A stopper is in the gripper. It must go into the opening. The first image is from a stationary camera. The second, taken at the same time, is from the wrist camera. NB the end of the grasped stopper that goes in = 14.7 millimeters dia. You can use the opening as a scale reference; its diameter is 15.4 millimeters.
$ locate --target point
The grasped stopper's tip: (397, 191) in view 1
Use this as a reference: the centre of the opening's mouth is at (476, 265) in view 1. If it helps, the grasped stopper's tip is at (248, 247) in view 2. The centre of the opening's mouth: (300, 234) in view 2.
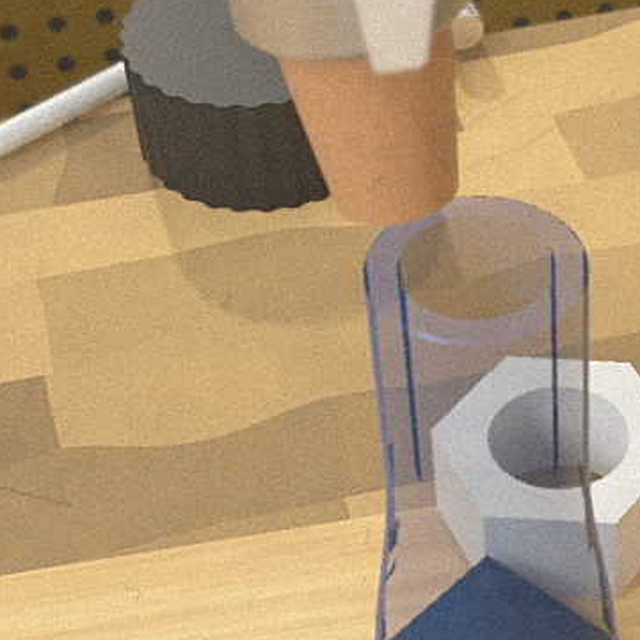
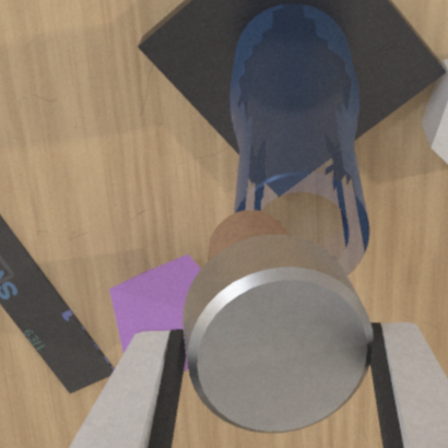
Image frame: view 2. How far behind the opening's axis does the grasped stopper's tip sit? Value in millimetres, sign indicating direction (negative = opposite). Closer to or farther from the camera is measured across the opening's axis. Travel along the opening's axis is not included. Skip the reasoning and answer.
-7
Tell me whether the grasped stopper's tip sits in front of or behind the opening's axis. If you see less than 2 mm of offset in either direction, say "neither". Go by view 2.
In front
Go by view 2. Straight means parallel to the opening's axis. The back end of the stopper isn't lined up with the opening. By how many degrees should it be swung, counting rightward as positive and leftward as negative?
-9°
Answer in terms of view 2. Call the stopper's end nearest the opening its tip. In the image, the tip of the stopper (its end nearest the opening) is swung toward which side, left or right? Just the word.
left
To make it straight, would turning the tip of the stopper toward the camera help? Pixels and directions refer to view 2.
Yes
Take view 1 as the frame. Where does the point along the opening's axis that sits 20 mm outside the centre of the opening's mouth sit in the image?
(467, 98)
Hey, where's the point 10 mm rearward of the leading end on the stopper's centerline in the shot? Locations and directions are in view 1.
(375, 91)
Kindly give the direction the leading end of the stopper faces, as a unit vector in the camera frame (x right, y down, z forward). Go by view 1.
[0.11, 0.76, 0.64]
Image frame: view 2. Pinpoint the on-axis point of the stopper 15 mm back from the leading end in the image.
(265, 299)
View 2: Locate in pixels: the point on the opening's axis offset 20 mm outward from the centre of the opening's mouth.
(304, 307)
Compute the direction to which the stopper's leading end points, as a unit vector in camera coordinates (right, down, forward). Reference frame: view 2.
[-0.15, -0.30, 0.94]
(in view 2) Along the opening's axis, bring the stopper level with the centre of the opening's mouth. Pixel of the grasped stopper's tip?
(252, 193)
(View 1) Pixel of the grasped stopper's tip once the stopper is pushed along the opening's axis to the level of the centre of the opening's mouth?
(409, 328)
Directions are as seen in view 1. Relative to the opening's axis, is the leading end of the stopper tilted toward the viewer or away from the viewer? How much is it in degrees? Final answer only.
9 degrees toward
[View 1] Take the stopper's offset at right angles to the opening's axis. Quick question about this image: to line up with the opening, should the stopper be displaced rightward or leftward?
It should be displaced rightward.
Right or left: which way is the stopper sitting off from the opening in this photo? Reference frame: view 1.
left
